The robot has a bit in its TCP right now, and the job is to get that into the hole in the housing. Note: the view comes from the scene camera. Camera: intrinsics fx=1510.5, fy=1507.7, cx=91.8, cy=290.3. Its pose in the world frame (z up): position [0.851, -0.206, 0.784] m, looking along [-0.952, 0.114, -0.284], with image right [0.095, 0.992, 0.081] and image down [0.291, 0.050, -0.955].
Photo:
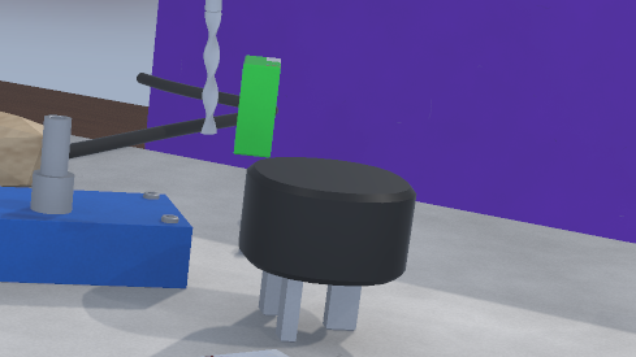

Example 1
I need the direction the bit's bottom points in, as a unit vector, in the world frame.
[-0.09, 0.08, -0.99]
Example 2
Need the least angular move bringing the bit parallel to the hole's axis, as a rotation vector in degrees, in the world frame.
[-5, -5, 0]
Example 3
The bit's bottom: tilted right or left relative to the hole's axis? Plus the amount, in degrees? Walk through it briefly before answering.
Bottom at (208, 133)
30 mm back along its center line: (212, 21)
If it were straight, that would be at (220, 20)
The difference has a component of 8.2 px left
At about 3.85 px/mm, that's 8.2 / 3.85 = 2.1 mm
Its upper end leans asin(2.1 / 30) = 4° that way, so its bottom points right
Answer: right, 4°
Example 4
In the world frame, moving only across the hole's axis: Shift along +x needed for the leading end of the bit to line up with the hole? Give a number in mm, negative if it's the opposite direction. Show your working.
Move right ≈ -41.2 mm, along [0.14, 0.99, 0.00]
Move farther from the camera ≈ 15.9 mm, along [-0.99, 0.14, 0.00]
x: -41.2 × 0.14 + 15.9 × -0.99 = -21.5 mm
Answer: -21.5
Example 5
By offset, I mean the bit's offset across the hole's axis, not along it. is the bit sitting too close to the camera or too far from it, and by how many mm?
too close to the camera, 15.9 mm
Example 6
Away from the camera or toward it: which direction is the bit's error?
Toward the camera.
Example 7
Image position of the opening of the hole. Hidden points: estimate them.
(58, 117)
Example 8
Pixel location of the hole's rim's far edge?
(58, 116)
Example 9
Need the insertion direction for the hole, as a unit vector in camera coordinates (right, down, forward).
[-0.08, 0.96, 0.28]
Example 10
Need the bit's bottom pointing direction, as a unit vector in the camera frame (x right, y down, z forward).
[-0.01, 0.92, 0.38]
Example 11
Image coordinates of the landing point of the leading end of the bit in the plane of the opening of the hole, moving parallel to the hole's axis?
(208, 141)
